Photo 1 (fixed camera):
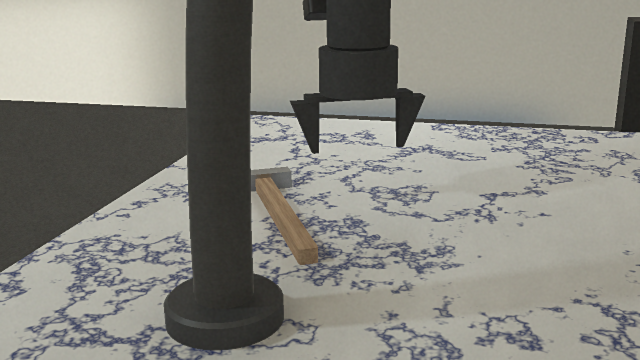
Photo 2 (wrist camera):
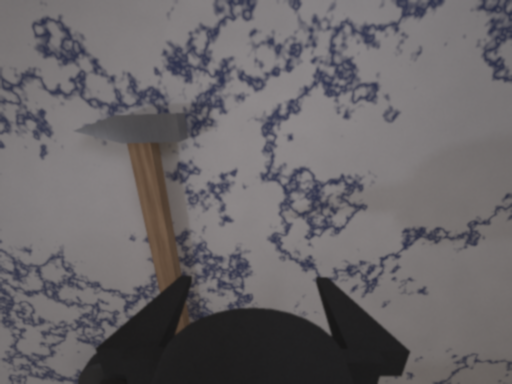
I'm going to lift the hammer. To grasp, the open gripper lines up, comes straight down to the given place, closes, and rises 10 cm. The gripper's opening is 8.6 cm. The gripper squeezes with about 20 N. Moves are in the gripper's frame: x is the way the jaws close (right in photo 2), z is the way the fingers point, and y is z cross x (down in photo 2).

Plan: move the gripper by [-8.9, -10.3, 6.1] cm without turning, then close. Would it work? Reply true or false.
false

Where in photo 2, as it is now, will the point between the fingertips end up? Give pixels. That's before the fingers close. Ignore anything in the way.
[143, 117]
